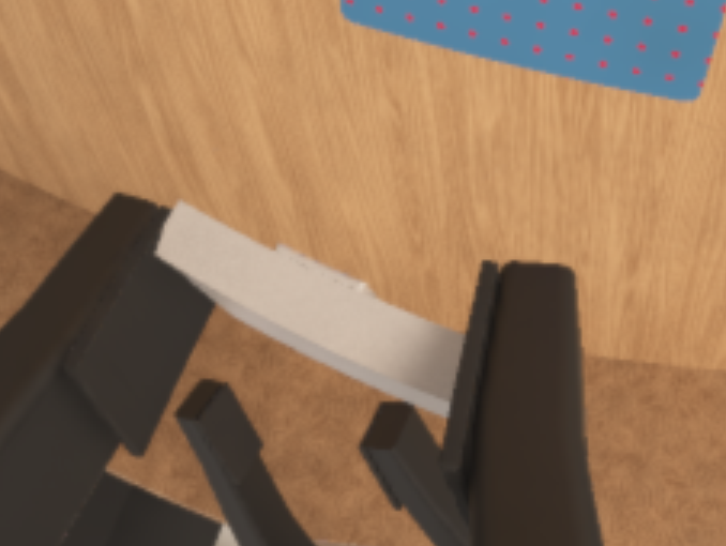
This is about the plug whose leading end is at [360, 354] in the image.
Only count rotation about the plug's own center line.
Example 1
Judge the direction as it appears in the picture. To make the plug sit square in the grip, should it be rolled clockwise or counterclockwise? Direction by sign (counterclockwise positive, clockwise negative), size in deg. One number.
15
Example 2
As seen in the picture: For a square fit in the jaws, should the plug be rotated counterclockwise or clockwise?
counterclockwise
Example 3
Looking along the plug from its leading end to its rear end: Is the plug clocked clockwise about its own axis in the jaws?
no
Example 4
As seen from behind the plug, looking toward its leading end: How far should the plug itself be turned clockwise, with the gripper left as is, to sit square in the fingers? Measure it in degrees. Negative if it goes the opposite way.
-15
